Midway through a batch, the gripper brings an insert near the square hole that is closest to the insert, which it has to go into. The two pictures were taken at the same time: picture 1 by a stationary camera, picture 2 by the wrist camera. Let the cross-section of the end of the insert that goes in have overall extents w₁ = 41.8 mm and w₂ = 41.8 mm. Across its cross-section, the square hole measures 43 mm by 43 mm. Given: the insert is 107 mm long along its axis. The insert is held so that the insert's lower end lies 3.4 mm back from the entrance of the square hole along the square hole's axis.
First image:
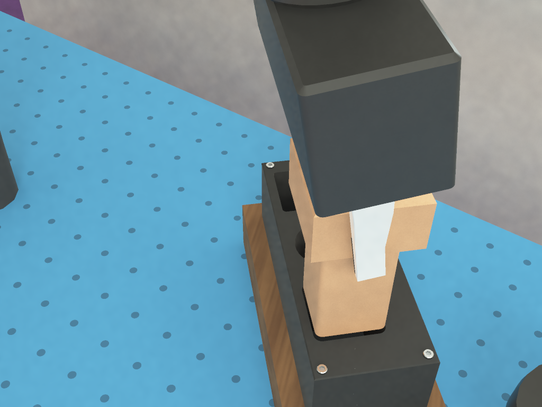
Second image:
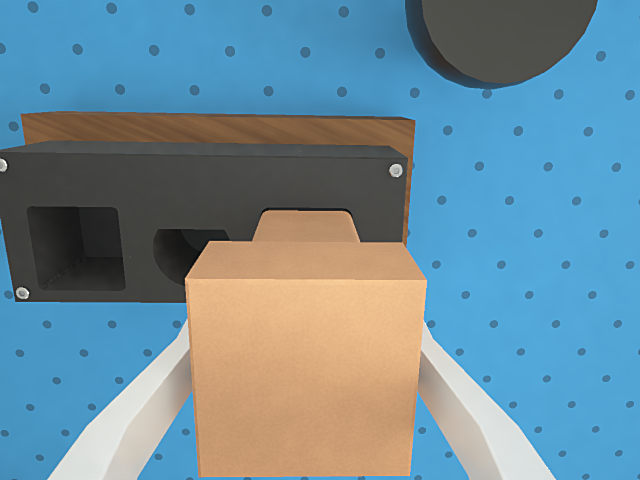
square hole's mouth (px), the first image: (342,307)
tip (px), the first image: (343,304)
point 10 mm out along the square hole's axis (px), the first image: (344,297)
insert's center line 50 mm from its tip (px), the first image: (350,247)
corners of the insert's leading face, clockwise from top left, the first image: (301,281), (367,273), (386,328), (316,337)
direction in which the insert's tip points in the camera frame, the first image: [0.00, 0.72, 0.69]
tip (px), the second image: (306,254)
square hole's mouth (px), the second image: (306,251)
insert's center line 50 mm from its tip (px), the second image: (305,297)
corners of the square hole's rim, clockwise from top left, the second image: (259,207), (353,208), (349,294), (261,293)
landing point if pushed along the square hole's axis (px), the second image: (306,251)
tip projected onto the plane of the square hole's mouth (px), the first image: (342,307)
